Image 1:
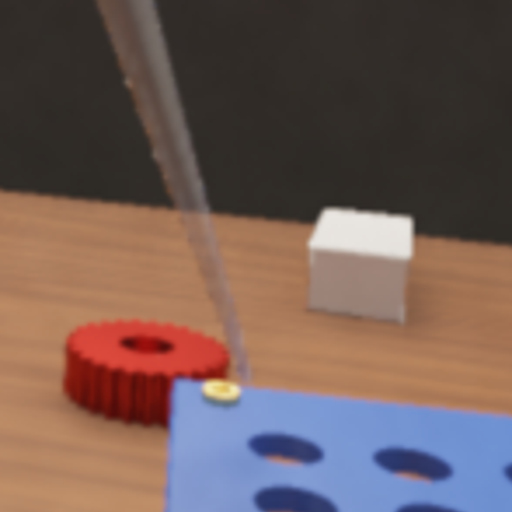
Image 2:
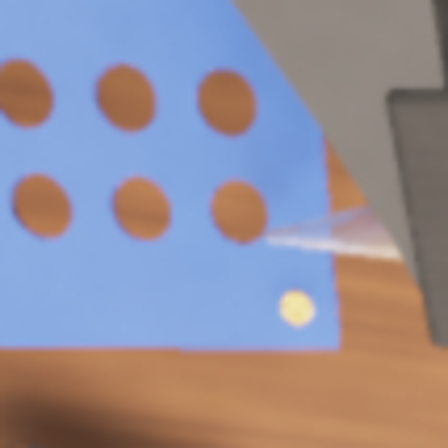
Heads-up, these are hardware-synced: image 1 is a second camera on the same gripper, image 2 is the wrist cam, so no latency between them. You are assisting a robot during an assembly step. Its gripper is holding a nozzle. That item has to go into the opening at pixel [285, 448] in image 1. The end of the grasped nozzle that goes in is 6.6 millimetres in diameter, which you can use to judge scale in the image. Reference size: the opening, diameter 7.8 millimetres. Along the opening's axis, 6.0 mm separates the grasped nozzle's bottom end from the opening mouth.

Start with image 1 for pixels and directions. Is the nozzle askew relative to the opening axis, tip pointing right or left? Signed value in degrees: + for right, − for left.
20.7
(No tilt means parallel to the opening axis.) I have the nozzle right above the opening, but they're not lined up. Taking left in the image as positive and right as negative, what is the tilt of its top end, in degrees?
20.7°
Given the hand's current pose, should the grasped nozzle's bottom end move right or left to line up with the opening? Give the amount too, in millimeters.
right, 4.4 mm
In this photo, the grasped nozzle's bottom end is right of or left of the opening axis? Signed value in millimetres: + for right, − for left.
-4.4
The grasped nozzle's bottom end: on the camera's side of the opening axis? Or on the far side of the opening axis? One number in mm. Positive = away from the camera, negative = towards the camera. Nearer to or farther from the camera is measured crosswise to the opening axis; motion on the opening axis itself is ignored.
2.2
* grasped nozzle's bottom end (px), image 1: (247, 379)
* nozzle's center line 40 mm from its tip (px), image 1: (132, 22)
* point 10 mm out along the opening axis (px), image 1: (293, 356)
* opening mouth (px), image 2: (239, 212)
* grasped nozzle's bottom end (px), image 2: (270, 236)
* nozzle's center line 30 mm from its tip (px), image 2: (348, 231)
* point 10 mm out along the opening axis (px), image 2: (232, 214)
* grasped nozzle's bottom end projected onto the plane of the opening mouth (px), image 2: (273, 234)
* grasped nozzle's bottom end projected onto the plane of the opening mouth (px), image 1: (243, 433)
